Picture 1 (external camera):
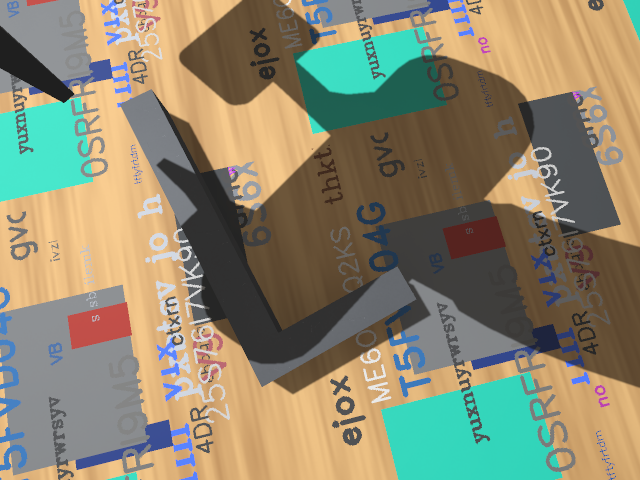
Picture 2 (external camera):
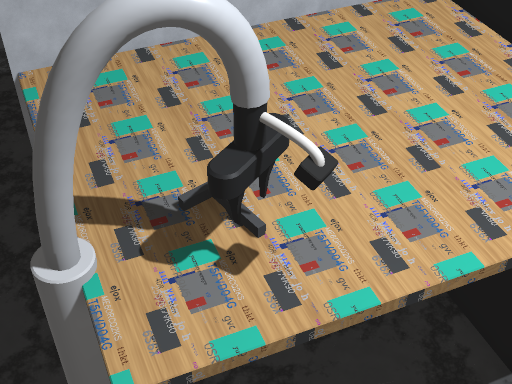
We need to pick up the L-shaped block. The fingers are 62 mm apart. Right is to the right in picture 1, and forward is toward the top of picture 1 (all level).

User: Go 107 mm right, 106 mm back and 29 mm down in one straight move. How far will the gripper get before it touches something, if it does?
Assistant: All the way
